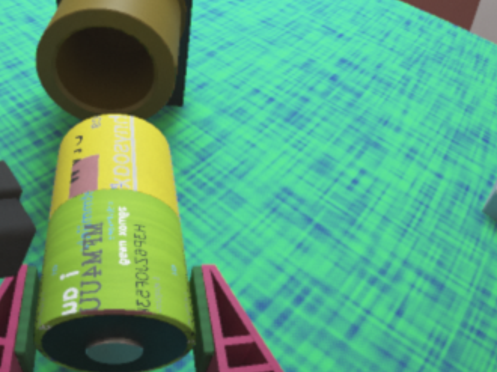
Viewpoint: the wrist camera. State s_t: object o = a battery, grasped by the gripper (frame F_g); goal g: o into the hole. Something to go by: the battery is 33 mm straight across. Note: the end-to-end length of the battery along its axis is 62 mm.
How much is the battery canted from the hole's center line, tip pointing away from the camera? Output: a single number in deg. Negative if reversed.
+6.5
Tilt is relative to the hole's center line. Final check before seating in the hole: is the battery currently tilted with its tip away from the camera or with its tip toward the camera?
It is tilted with its tip 6.5° away from the camera.
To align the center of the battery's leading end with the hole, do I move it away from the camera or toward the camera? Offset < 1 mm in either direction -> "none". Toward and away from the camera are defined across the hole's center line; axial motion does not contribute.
Toward
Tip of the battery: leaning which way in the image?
Left
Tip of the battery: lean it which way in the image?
Right
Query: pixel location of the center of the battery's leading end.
(114, 158)
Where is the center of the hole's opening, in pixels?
(103, 72)
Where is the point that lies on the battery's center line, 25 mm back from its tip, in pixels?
(114, 221)
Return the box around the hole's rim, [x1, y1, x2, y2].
[54, 28, 154, 111]
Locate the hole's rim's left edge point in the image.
(55, 59)
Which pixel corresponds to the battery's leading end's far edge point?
(104, 195)
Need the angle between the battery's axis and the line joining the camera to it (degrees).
41.3
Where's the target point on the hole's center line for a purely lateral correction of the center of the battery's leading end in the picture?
(86, 128)
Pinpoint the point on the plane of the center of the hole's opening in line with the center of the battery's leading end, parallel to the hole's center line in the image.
(127, 101)
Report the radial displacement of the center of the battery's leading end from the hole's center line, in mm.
13.5
